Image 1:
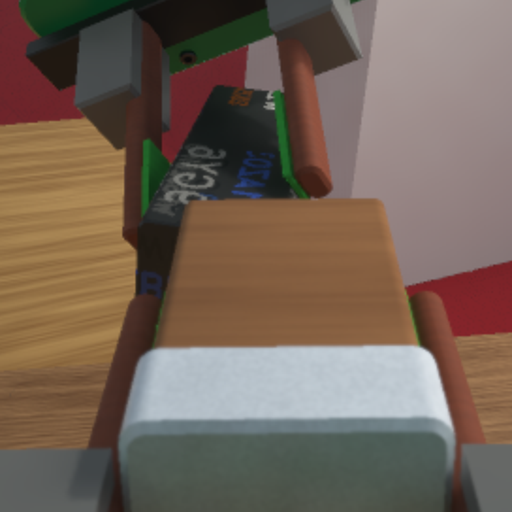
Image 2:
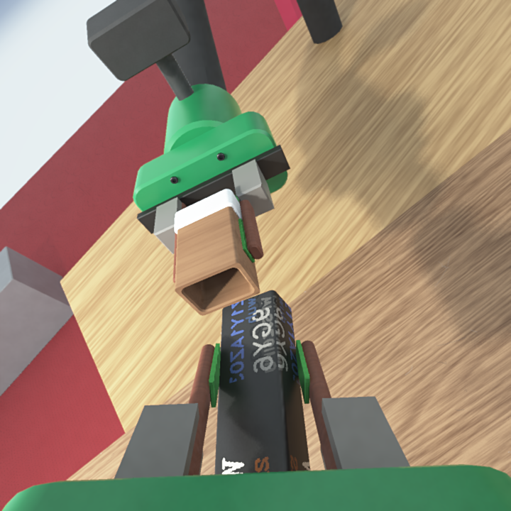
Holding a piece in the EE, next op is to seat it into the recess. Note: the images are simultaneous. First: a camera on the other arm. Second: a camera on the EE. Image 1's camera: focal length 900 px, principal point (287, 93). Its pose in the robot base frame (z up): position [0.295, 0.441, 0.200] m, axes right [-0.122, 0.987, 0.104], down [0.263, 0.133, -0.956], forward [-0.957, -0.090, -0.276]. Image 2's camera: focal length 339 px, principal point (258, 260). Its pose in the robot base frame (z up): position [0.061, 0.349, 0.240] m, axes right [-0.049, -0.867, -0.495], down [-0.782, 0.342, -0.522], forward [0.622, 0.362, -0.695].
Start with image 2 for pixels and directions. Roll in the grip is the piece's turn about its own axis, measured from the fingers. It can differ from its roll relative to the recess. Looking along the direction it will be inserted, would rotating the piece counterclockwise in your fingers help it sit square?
No
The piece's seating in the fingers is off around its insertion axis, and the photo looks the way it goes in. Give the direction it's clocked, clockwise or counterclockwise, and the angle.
counterclockwise, 29°
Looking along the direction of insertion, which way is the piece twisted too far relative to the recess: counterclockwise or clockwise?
counterclockwise
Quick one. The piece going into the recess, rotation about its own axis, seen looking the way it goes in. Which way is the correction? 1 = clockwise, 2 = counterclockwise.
1
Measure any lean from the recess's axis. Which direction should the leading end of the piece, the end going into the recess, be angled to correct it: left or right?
left
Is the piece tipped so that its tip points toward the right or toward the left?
Its tip points toward the right.
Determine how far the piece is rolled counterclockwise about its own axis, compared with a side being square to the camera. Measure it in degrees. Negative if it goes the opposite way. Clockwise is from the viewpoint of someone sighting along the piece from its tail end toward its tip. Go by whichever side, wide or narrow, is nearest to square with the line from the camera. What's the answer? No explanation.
29
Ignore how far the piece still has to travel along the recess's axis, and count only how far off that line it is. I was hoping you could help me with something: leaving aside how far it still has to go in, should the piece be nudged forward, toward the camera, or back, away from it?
forward
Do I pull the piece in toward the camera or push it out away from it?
Pull it in toward the camera, 2.1 mm.
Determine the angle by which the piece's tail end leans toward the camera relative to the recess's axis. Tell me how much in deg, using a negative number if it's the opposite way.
-2
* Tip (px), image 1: (207, 273)
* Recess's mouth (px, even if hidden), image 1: (285, 265)
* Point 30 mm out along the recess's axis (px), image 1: (284, 191)
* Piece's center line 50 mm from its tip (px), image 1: (245, 165)
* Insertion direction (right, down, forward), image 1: [0.01, 0.33, -0.94]
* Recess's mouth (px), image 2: (218, 291)
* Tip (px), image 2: (256, 308)
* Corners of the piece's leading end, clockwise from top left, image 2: (221, 308), (273, 289), (291, 309), (242, 326)
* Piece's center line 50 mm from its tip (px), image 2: (261, 422)
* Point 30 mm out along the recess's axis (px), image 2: (222, 345)
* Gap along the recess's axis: 11.9 mm
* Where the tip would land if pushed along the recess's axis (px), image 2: (253, 289)
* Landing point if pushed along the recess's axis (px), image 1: (201, 308)
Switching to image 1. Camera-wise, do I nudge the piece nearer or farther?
nearer
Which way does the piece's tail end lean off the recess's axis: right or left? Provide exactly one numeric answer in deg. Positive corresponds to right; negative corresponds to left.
6
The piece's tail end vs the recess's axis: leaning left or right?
Right
